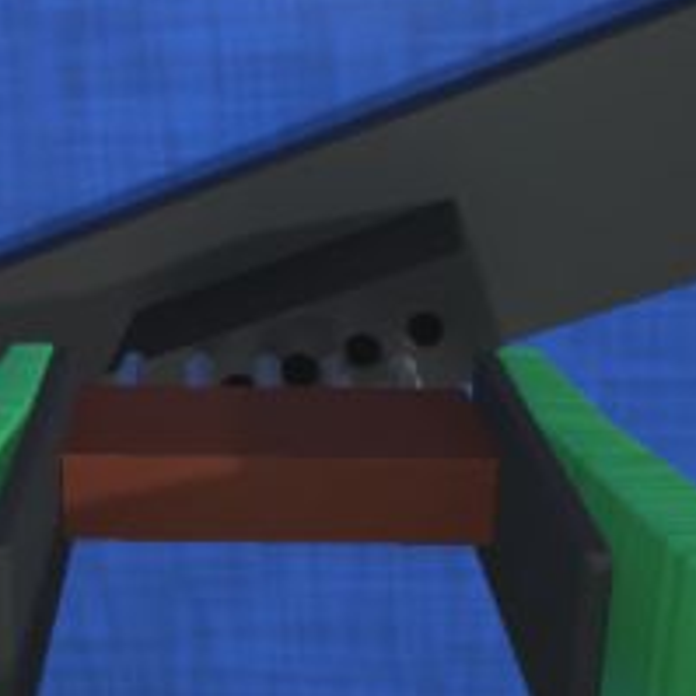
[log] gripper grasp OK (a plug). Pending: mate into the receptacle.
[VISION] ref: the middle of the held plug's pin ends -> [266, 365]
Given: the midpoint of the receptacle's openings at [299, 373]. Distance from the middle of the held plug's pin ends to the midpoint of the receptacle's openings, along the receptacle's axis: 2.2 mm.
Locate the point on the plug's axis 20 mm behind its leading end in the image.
[272, 440]

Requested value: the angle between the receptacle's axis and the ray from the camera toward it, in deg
26

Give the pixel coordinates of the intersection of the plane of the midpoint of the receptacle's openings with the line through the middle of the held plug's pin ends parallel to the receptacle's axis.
[268, 357]

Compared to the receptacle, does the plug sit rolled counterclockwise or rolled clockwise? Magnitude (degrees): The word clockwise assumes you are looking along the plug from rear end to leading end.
24 degrees clockwise

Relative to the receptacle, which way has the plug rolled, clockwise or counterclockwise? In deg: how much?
24 degrees clockwise

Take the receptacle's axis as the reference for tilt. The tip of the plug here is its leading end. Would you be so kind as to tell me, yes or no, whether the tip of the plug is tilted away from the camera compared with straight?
Yes

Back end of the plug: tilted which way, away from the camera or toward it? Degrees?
Toward the camera, 4°

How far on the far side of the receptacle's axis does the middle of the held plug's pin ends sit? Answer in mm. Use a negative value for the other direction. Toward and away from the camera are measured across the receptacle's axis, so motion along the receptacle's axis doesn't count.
-1

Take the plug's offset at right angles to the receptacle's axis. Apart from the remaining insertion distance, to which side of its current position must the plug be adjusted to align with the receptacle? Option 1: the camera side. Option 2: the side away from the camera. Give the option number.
2
